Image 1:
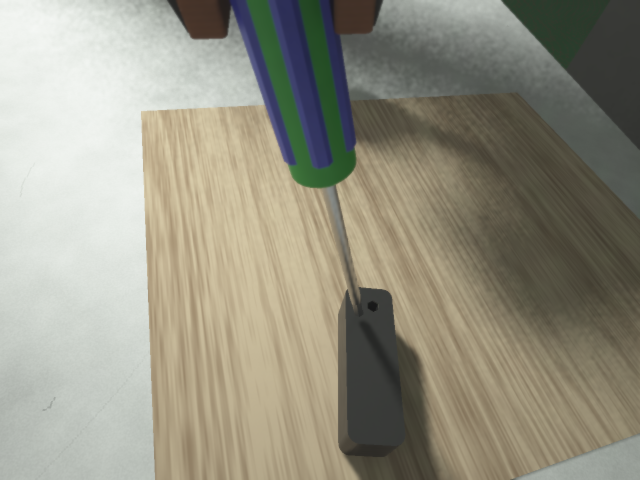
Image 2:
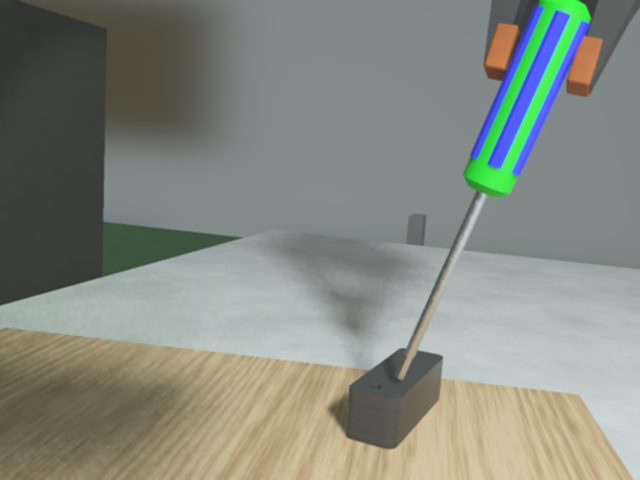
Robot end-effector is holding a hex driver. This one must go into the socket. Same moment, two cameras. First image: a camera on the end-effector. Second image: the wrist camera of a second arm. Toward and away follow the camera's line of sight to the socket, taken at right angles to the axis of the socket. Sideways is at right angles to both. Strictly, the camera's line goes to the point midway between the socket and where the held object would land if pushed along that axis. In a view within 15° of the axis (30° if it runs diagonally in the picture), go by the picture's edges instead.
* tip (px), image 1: [359, 312]
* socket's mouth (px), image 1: [373, 306]
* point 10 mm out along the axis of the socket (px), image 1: [378, 294]
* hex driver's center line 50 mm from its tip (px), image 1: [340, 237]
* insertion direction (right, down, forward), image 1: [-0.13, 0.62, 0.78]
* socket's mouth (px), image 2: [375, 386]
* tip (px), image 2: [399, 377]
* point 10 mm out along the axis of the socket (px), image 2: [377, 360]
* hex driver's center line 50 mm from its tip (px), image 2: [451, 261]
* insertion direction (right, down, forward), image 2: [-0.07, 0.99, 0.14]
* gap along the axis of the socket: 3.4 mm
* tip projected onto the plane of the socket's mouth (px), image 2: [398, 385]
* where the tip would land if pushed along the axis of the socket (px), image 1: [357, 316]
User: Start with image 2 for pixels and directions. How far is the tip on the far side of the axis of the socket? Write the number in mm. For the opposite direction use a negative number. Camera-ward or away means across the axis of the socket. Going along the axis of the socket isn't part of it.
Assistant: 3.0
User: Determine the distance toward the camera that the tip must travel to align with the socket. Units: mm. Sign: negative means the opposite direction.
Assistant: 3.0
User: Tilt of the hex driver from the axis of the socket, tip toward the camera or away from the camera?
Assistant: away
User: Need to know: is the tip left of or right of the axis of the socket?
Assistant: right
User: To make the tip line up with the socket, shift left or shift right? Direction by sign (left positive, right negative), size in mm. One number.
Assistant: 8.5
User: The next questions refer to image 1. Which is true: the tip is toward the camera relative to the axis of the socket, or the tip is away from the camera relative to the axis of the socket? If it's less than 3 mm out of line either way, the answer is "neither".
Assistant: toward
